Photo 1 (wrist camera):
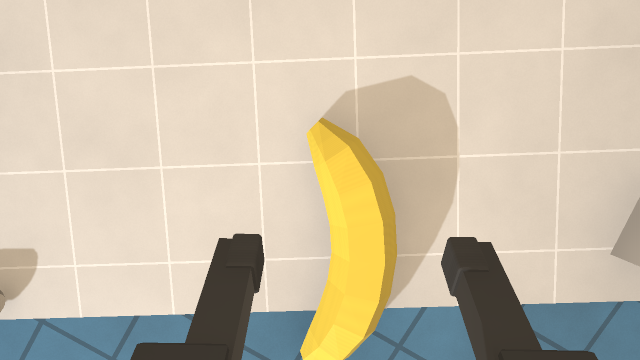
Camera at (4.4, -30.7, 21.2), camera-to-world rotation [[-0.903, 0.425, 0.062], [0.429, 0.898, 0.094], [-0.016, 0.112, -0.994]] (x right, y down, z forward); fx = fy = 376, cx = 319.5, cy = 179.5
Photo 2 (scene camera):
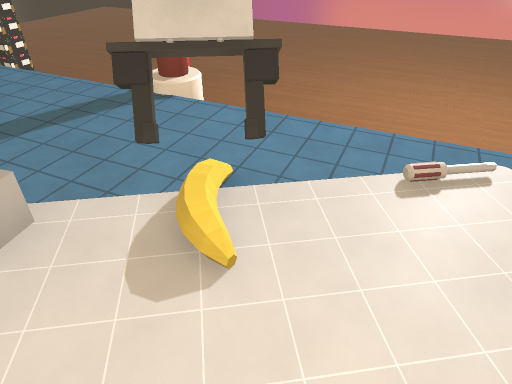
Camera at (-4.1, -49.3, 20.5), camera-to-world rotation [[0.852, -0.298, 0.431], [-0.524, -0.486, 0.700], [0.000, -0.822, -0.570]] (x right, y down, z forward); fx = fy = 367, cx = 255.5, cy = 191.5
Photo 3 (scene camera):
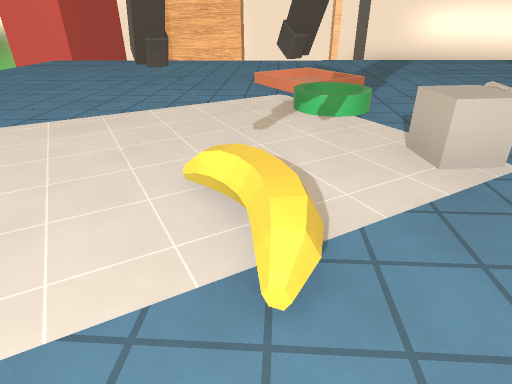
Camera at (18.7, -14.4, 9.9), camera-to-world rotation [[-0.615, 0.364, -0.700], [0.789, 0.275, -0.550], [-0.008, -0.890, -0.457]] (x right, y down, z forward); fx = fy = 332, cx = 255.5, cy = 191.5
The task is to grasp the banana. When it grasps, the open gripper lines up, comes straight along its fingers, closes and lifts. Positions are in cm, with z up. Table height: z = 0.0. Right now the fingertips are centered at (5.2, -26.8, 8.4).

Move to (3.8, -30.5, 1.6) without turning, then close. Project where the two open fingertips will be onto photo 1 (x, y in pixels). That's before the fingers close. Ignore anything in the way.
(277, 135) and (399, 137)

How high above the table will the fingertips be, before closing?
1.6 cm

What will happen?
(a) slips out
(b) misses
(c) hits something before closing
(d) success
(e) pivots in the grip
a

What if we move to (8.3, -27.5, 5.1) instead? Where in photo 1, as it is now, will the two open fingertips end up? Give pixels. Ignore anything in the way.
(205, 241) and (348, 243)

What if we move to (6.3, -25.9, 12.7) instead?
(212, 351) and (473, 356)

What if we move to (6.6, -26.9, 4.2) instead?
(250, 231) and (386, 233)

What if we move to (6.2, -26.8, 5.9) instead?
(252, 239) and (403, 242)

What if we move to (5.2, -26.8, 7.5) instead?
(267, 240) and (436, 243)

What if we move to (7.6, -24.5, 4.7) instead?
(251, 292) and (389, 294)

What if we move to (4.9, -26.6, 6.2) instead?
(280, 235) and (434, 237)
